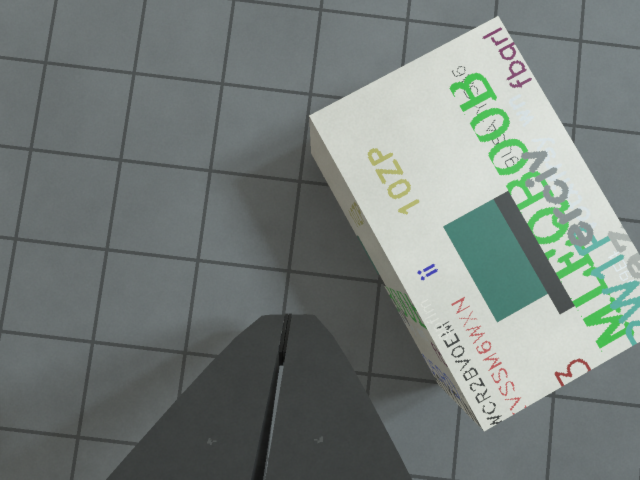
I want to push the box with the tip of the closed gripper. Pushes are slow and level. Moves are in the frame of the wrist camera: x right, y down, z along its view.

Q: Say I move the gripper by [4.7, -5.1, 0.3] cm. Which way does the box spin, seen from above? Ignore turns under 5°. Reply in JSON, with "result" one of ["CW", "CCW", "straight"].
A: {"result": "CW"}
